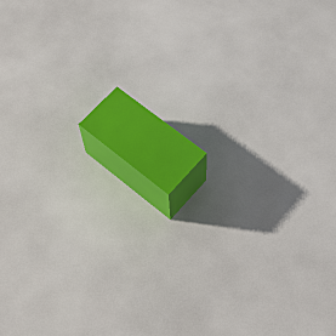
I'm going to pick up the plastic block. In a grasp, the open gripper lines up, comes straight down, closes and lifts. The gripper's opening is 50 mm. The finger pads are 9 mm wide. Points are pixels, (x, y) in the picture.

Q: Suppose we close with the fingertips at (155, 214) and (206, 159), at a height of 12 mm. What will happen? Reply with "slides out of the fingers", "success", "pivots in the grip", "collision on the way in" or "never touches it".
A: success
